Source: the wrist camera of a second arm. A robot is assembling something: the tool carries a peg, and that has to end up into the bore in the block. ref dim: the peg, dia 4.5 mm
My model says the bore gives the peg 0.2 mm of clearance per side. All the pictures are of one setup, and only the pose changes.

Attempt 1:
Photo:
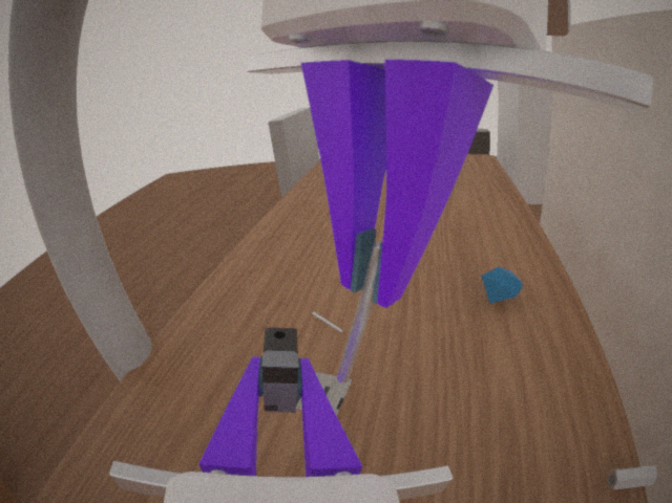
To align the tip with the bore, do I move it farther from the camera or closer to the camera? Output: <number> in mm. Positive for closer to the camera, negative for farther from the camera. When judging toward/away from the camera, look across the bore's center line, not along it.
-21.7

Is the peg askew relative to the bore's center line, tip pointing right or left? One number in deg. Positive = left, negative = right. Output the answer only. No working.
3.5

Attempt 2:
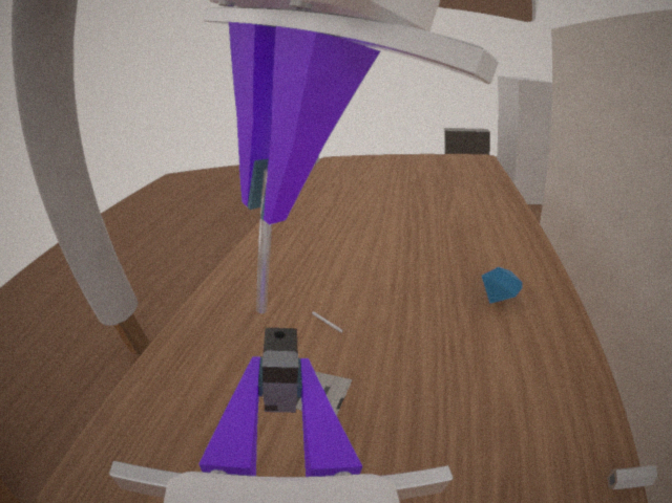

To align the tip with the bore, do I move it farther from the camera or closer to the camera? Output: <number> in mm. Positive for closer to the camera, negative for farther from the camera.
2.7

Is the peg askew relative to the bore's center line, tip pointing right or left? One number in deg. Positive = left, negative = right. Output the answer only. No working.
2.1

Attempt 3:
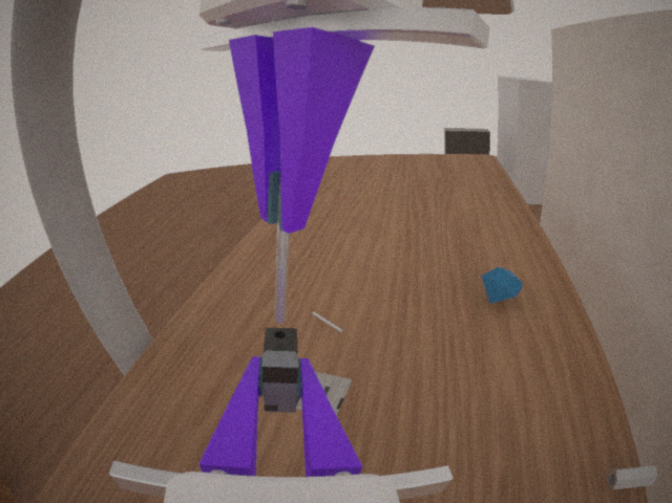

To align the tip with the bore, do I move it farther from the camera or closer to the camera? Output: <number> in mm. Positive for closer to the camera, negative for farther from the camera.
0.0

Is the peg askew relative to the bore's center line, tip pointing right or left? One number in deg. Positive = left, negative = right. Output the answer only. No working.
0.0

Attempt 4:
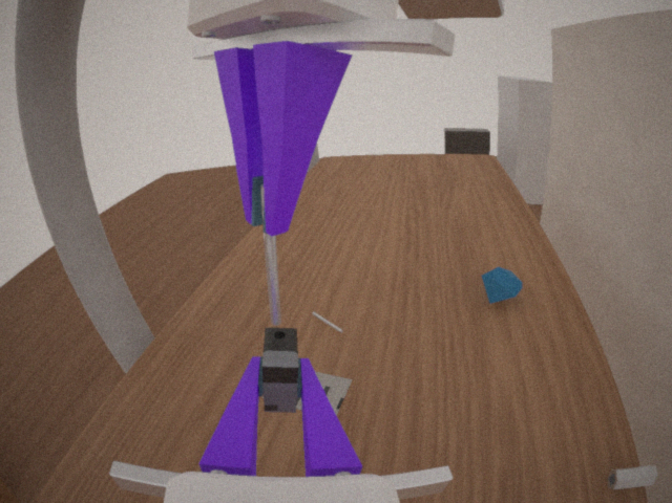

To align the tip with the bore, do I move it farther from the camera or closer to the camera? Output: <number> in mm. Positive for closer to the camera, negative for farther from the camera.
2.0

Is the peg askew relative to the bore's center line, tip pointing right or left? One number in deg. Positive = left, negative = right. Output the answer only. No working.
-5.1

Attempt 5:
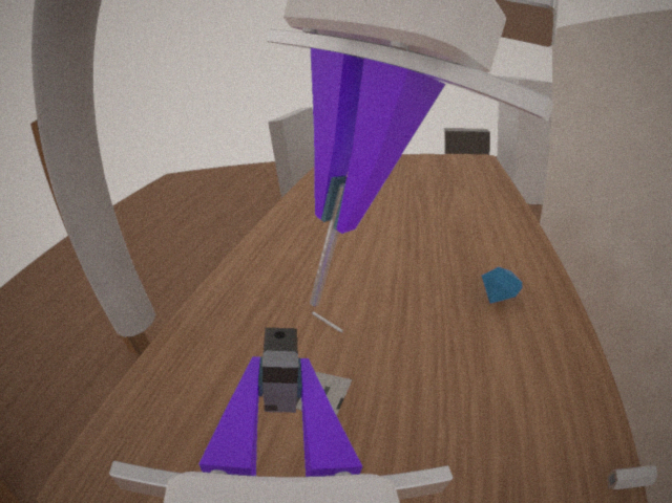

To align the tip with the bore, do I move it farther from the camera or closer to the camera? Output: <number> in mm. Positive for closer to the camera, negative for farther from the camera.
16.8

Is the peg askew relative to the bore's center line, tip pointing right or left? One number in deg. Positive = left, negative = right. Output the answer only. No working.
6.6

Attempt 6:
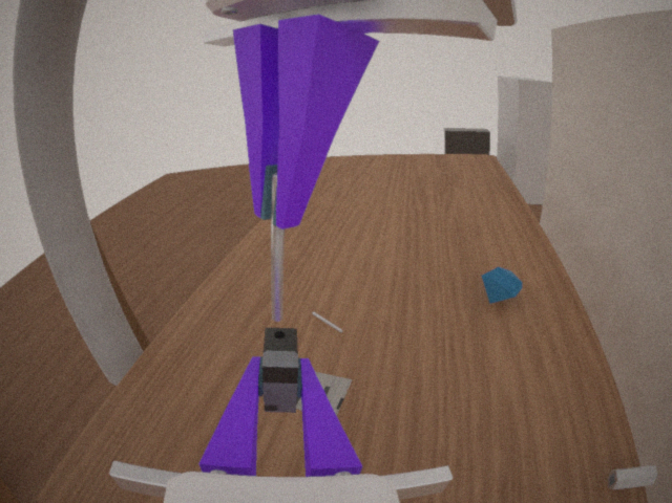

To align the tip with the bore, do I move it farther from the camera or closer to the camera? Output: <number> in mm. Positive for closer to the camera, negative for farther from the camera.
-2.3

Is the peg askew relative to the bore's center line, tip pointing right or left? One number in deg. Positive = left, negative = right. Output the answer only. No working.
-1.3
